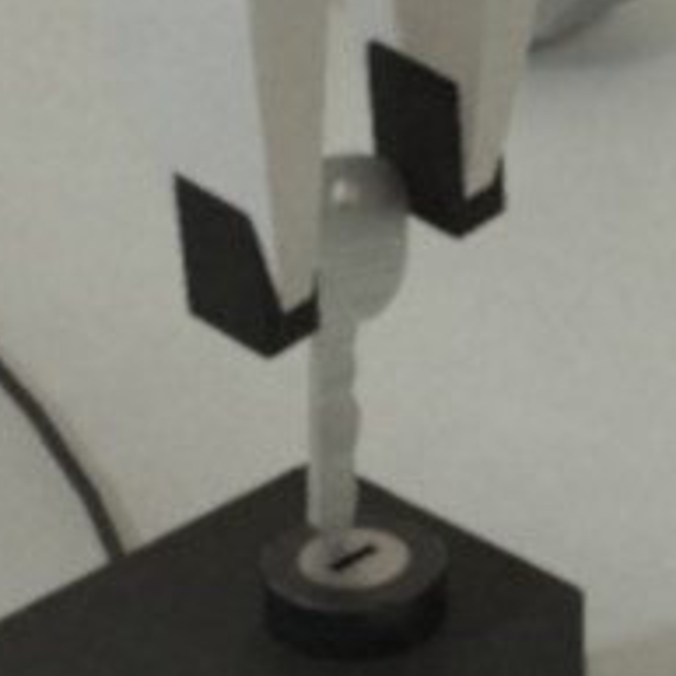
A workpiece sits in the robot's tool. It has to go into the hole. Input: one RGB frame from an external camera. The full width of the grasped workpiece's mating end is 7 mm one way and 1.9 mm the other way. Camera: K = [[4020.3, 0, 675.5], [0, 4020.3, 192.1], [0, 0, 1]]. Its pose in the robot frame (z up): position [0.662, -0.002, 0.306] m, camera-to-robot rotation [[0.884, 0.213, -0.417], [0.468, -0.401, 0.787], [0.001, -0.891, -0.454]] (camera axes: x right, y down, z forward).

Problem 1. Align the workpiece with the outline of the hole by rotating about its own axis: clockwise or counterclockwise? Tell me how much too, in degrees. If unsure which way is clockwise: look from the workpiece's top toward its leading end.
0.0°
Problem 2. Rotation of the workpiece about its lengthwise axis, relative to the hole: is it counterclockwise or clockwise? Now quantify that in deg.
0.0°
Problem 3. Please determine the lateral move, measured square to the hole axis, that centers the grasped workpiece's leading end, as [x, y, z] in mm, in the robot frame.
[3.6, -1.3, 0.0]
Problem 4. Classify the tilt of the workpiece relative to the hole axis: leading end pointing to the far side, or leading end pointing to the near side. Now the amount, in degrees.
near side, 14.2°
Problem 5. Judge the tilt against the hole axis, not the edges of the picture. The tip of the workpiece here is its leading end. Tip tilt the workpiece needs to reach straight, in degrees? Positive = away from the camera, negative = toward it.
+14.2°
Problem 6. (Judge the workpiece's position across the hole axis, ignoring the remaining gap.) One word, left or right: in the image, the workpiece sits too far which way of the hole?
left
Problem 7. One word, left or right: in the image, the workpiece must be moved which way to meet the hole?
right
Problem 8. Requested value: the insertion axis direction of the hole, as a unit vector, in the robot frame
[0.00, 0.00, -1.00]
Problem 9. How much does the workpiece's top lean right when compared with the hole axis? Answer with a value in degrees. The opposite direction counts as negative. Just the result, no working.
3.0
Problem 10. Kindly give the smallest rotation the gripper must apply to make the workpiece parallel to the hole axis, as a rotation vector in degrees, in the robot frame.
[13, 5, 0]
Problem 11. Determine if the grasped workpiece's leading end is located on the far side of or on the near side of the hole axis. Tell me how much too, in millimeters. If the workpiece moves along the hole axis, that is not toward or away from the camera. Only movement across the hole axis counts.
far side, 3.1 mm
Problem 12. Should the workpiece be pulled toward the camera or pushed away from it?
pulled
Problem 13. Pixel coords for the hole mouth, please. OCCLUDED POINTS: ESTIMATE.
(353, 558)
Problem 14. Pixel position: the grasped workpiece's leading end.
(334, 542)
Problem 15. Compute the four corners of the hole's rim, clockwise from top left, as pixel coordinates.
(325, 567), (369, 543), (381, 549), (337, 573)
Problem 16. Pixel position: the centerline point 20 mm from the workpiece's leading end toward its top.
(335, 380)
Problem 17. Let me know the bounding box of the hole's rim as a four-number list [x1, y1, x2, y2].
[325, 543, 381, 573]
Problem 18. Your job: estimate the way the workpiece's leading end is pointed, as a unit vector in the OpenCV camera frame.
[-0.03, 0.98, 0.22]
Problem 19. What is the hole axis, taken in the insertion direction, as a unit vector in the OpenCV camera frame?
[0.00, 0.89, 0.45]
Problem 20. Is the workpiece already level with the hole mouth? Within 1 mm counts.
yes
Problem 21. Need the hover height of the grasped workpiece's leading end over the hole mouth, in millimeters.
0.5 mm
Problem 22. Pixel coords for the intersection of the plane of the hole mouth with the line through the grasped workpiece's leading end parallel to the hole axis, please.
(334, 545)
